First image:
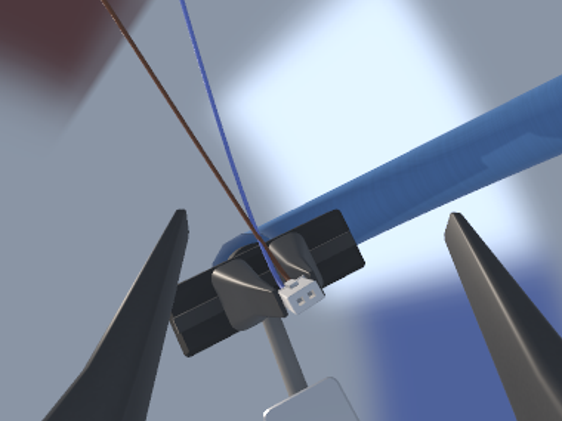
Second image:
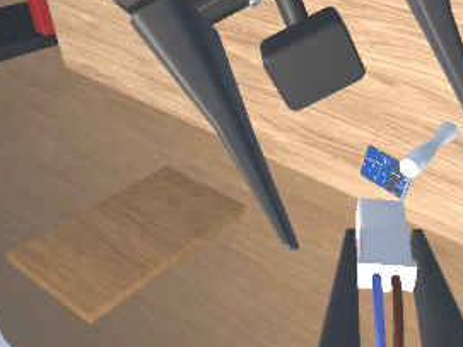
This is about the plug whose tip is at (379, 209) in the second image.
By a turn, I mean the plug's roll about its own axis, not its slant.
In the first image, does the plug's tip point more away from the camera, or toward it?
toward

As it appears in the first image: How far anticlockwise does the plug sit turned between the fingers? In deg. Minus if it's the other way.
5

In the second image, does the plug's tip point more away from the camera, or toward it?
away

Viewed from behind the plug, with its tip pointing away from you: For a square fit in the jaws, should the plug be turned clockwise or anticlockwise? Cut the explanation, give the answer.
anticlockwise
